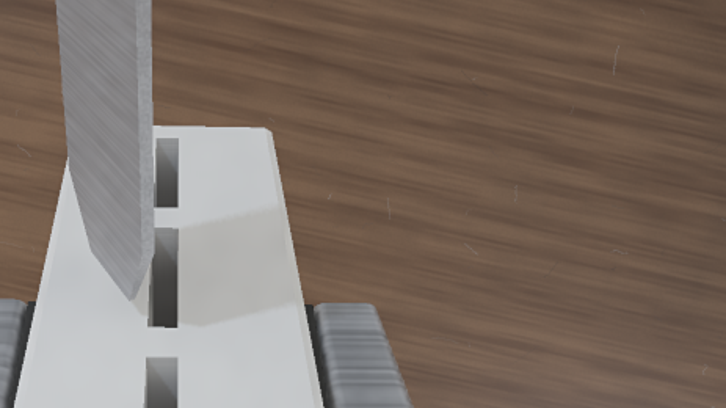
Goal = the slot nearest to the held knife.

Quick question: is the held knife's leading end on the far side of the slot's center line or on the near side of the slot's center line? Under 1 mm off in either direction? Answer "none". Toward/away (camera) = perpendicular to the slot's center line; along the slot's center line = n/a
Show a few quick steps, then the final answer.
Tip at [112, 274], slot at [164, 273]
Gap along the axis ≈ 2.3 mm
Pushed straight in, it lands at [112, 293]
Its miss has a component of 18.7 px to the near side
Scale that way ≈ 4.7 px/mm
Offset = 18.7 / 4.7 = 4.0 mm
Final answer: Near side

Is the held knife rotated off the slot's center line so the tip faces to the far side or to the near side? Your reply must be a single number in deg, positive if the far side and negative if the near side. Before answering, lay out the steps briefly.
If it were straight, the held knife would be seen about 59° from end-on
It's seen about 58° from end-on
Its rear end leans 59 - 58 = 1° to the near side, so its tip points to the far side
Final answer: +1

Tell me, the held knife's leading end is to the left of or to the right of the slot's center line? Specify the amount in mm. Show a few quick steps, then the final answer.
Tip at [112, 274], slot at [164, 273]
Gap along the axis ≈ 2.3 mm
Pushed straight in, it lands at [112, 293]
Its miss has a component of 51.6 px left
Scale that way ≈ 9.02 px/mm
Offset = 51.6 / 9.02 = 5.7 mm
Final answer: 5.7 mm left

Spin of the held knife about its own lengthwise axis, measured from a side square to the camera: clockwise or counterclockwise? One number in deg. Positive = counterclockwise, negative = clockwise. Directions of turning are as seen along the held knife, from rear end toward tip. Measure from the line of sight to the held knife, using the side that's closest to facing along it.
+21

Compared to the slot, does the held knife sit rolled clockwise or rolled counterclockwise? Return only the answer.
Counterclockwise

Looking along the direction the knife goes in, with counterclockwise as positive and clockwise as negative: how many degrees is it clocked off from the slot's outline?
25°

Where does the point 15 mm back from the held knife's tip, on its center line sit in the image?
[105, 143]

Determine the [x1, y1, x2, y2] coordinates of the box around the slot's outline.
[147, 227, 178, 327]

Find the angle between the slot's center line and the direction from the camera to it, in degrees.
59
